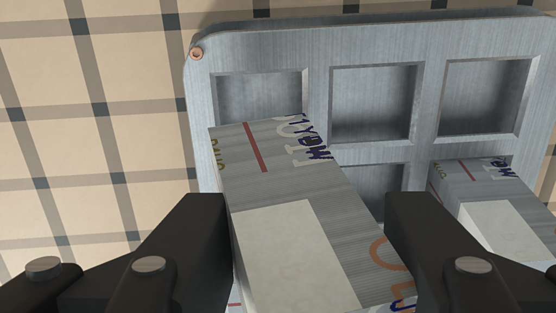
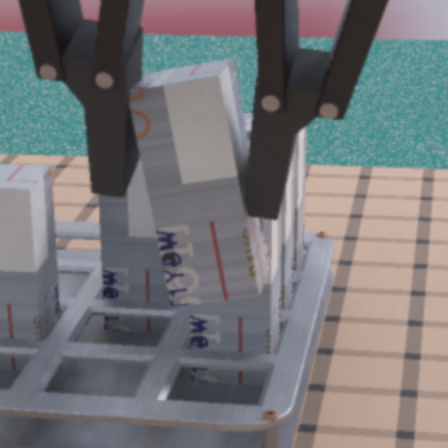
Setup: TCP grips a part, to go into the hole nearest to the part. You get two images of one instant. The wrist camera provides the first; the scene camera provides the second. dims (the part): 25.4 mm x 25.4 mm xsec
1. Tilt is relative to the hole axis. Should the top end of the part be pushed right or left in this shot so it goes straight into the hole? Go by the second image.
Right.

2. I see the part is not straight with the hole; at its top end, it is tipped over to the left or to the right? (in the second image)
It is tipped to the left.

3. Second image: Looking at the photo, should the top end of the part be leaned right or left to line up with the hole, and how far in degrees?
Right, 10°

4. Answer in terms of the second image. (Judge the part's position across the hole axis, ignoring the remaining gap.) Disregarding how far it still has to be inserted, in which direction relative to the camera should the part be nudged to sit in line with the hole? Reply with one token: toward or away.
away

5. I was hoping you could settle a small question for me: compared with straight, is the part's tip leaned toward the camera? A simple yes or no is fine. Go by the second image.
Yes

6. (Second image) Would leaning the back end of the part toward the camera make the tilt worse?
No

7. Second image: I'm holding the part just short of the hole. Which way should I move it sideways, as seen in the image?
Left.

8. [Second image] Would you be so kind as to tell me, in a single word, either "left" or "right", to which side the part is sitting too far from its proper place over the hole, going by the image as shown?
right

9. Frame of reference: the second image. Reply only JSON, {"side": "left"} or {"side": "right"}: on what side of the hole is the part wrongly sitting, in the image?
{"side": "right"}
